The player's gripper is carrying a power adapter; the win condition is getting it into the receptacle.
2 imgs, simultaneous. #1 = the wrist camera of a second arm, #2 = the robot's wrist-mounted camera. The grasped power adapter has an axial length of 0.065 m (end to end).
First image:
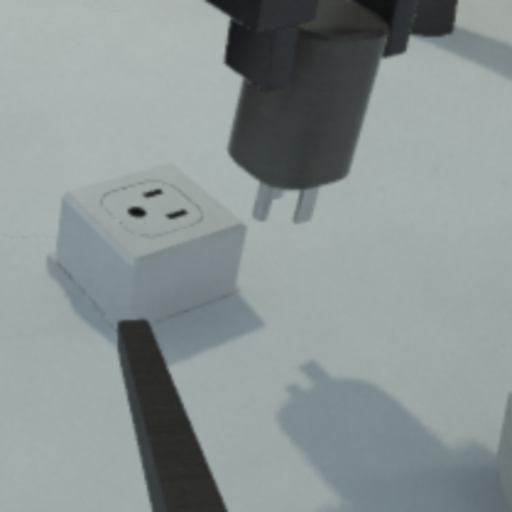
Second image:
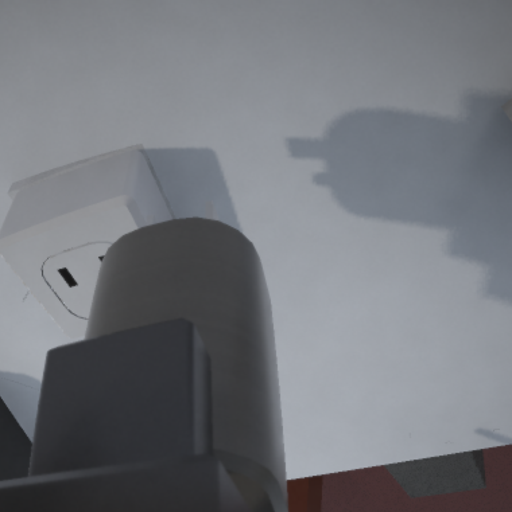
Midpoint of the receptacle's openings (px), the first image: [152, 207]
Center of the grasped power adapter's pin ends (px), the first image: [274, 213]
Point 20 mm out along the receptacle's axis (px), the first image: [160, 153]
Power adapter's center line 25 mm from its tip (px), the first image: [292, 140]
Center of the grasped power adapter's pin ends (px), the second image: [190, 236]
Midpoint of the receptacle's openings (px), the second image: [96, 283]
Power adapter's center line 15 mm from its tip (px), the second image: [188, 279]
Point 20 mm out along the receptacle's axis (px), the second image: [86, 336]
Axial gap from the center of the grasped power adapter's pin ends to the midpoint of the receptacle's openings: 14.1 mm
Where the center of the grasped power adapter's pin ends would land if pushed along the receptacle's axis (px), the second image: [191, 201]
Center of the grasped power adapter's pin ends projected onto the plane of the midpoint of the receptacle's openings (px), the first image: [265, 252]
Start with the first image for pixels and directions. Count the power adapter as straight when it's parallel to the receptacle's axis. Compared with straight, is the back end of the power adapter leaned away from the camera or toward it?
Away from the camera
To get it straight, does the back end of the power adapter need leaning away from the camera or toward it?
Toward the camera
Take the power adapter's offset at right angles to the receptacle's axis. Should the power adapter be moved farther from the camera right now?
Yes
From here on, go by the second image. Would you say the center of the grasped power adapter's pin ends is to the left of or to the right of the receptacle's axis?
Right
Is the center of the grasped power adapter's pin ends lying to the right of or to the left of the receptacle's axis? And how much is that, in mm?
21.6 mm right
